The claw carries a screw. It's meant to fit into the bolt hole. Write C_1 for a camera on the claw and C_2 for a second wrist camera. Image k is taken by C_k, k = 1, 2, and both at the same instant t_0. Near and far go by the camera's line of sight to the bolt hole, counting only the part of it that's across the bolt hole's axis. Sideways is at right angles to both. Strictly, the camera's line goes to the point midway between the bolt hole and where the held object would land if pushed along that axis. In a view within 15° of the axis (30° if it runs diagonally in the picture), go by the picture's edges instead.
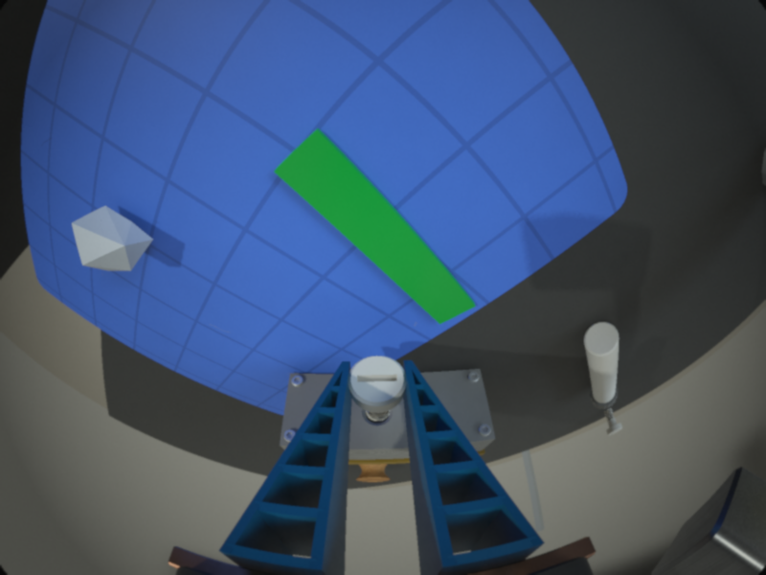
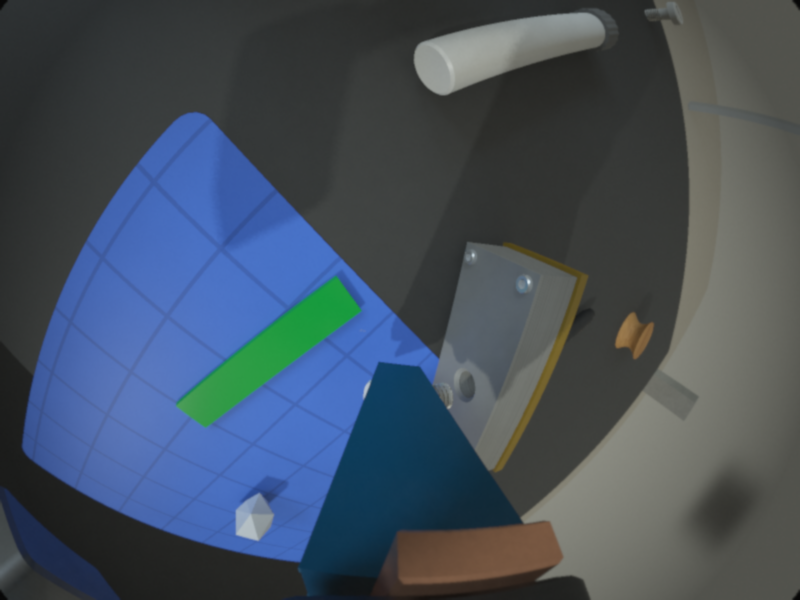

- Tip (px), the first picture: (377, 410)
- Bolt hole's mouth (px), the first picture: (377, 411)
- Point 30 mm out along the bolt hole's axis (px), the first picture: (376, 386)
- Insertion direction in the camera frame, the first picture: [-0.01, 0.72, 0.70]
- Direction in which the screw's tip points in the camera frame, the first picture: [-0.01, 0.72, 0.70]
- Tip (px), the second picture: (445, 395)
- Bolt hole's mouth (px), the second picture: (464, 385)
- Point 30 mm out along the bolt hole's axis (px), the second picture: (406, 396)
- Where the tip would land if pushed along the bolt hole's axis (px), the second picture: (469, 390)
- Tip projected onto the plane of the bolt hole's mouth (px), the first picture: (378, 419)
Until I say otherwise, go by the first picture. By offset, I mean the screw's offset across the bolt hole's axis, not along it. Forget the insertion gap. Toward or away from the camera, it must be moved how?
Away from the camera
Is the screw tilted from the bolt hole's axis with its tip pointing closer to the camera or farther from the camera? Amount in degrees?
0 degrees
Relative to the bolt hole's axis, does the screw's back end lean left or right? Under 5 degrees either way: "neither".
neither
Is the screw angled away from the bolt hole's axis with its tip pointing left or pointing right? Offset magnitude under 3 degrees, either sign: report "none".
none
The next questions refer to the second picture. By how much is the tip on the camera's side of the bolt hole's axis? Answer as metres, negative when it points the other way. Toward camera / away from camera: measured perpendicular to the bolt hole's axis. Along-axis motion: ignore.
0.0036
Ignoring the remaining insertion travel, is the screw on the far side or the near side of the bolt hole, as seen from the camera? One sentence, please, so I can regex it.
It is on the near side.
